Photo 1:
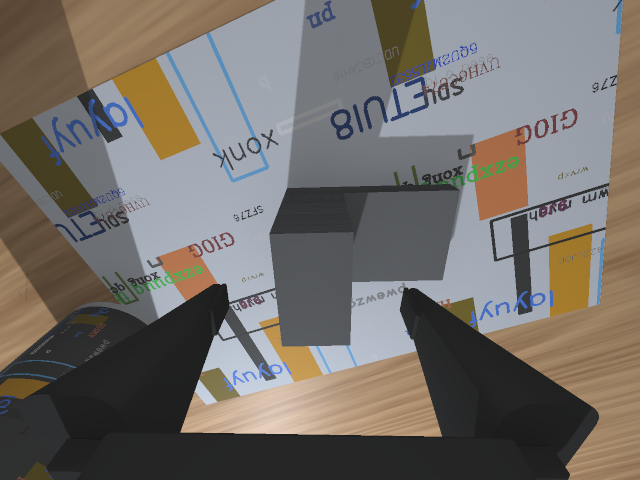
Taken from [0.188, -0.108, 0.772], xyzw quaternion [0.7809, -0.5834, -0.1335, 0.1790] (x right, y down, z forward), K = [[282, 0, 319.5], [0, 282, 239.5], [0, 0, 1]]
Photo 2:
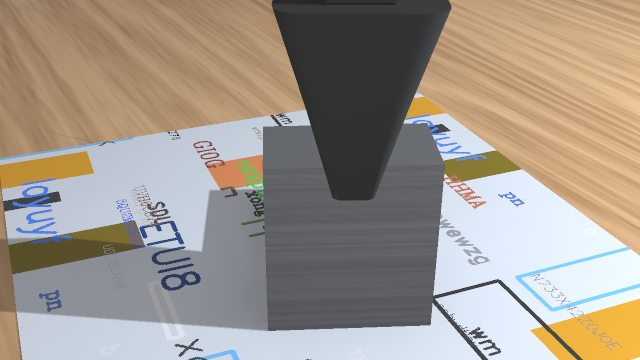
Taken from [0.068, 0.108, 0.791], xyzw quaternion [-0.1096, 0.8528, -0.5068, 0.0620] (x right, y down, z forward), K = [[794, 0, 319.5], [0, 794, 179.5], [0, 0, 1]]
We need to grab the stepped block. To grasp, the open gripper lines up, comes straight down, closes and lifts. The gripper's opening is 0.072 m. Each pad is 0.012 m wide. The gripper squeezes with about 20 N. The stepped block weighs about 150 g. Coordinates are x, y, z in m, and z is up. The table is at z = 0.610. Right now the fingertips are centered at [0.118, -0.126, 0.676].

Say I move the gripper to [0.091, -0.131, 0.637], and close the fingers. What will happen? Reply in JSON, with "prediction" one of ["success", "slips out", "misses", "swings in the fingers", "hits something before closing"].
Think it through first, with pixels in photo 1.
Open fingertips: [248, 292] and [371, 295]
Their height above the table: 0.027 m
Way in: clear.
The fingers overlap it by 0.038 m from their tips.
Width at the pads: 0.031 m
Once gripped, the pads press on it head-on.
Weight: about 150 g
Center of mass: [339, 250], 0.031 m horizontally from the middle of where it's gripped
The pads can hold that.
Answer: {"prediction": "success"}

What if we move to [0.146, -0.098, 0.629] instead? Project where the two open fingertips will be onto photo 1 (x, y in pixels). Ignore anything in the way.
[208, 183] and [349, 186]

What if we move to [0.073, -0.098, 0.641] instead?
[185, 308] and [309, 310]
